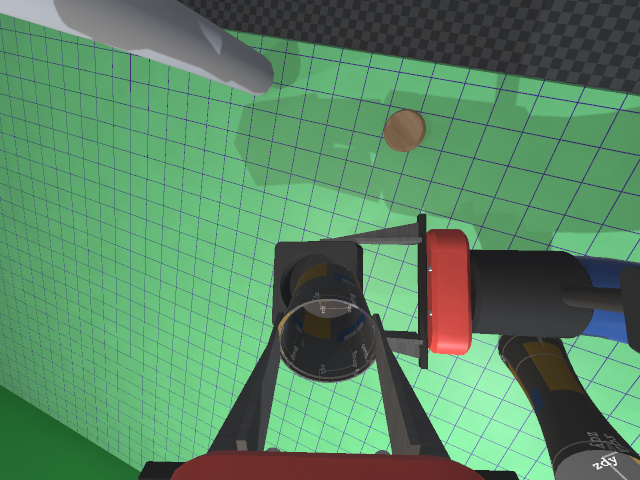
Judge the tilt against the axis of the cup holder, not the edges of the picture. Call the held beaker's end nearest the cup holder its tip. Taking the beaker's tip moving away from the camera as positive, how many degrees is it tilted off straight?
11°
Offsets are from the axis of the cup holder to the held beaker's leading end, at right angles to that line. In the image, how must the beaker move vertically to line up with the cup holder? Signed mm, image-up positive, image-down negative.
+6.6 mm
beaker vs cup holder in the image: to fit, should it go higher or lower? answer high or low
high
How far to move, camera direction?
25.3 mm away from the camera.
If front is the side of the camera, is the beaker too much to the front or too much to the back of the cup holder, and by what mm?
Too much to the front, 25.3 mm.
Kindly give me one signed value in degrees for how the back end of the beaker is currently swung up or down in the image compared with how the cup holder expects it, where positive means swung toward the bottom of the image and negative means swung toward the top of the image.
+31°
